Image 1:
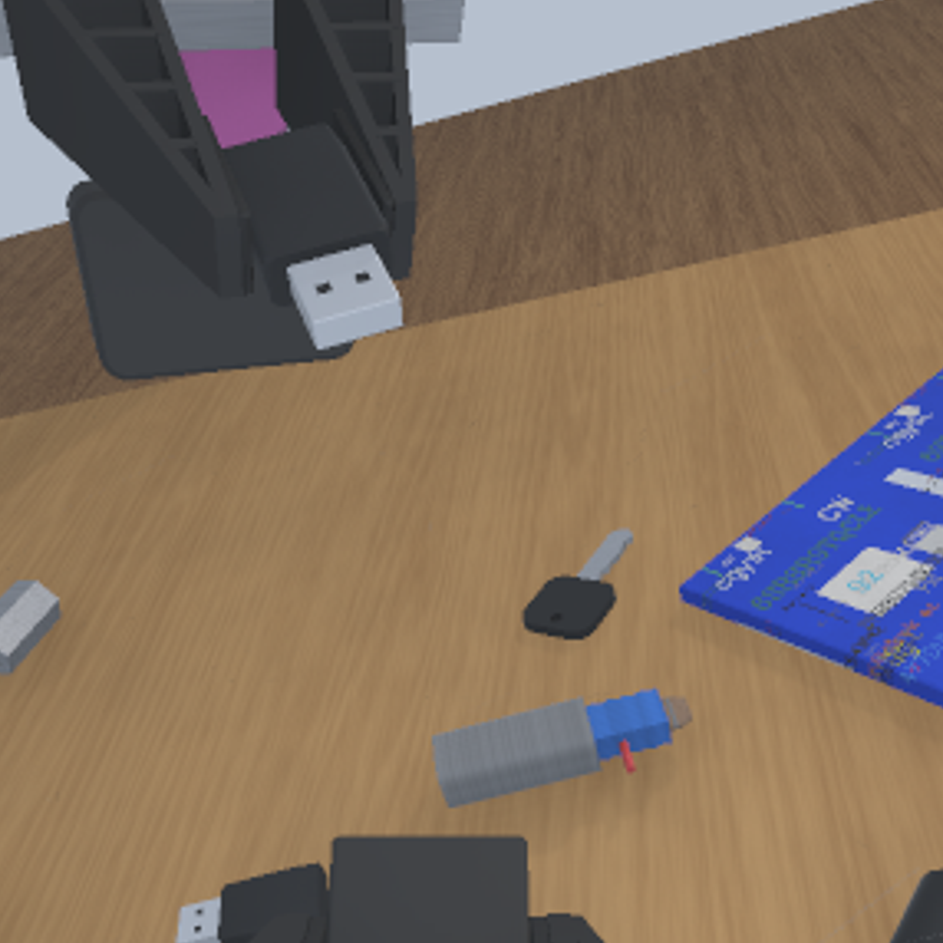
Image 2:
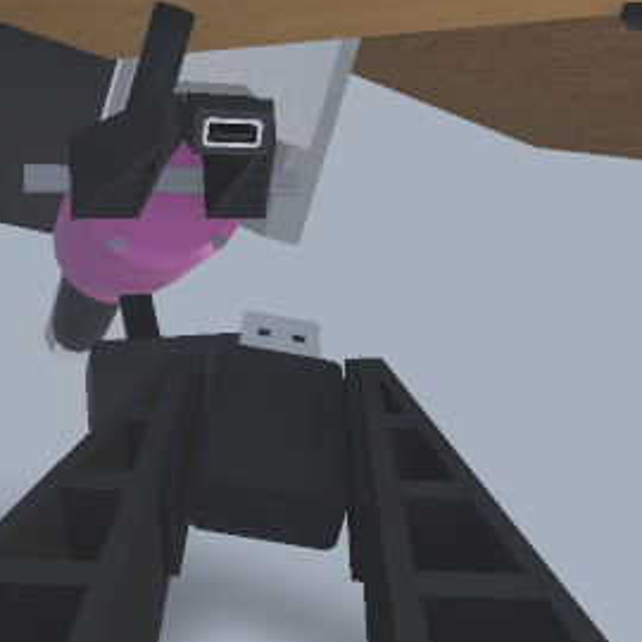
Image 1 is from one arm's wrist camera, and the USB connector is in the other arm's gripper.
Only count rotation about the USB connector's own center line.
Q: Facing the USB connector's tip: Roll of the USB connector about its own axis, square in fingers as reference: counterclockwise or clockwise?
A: Counterclockwise
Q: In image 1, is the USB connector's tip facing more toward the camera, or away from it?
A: Toward
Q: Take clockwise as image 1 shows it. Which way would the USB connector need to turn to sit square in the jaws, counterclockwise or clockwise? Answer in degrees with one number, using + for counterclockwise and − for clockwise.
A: -11
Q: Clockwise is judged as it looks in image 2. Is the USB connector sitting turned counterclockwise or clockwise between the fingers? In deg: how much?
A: 11° clockwise
